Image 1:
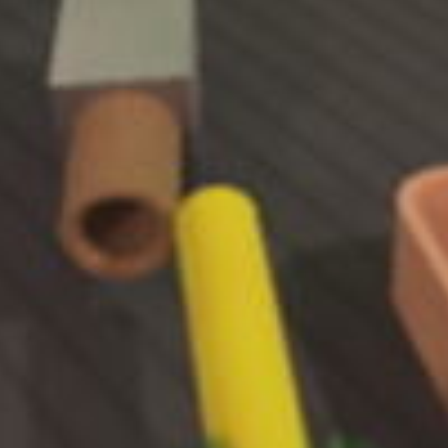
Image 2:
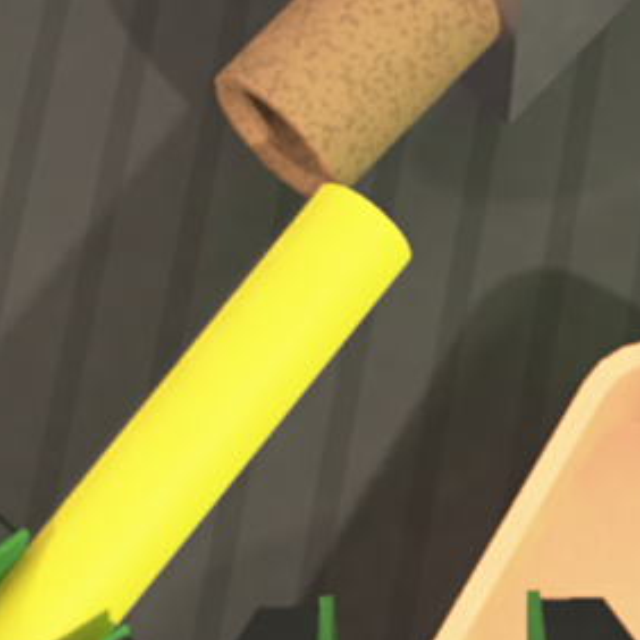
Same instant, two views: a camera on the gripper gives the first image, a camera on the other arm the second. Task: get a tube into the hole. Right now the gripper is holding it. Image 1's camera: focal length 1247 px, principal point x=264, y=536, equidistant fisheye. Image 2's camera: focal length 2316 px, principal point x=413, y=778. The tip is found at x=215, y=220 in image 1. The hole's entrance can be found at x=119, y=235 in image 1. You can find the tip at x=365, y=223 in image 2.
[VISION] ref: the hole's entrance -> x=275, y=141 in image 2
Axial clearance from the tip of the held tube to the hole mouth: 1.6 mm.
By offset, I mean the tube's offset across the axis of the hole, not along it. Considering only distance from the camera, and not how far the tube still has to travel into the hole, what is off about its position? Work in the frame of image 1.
It is too close to the camera
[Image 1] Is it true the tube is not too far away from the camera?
Yes
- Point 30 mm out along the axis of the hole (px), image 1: x=112, y=370
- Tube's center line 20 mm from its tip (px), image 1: x=231, y=306
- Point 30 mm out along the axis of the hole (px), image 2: x=88, y=329
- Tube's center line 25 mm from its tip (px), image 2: x=224, y=398
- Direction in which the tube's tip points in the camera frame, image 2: [0.60, -0.78, 0.16]
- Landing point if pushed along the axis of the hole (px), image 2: x=375, y=214
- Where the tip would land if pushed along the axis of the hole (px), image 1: x=215, y=214
